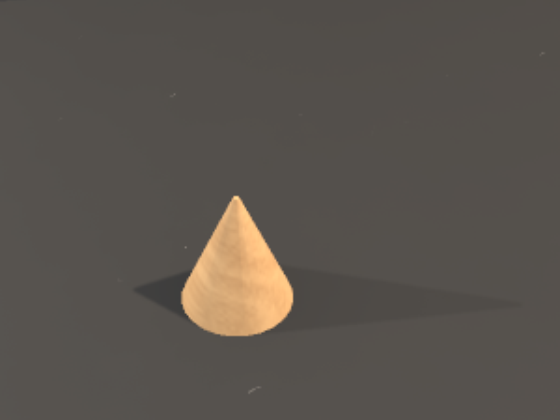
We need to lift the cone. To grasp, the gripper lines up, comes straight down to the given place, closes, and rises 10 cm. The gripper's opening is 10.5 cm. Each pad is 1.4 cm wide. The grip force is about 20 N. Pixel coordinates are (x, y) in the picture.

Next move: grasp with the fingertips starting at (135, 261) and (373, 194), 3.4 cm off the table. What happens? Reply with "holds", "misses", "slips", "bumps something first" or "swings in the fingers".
holds
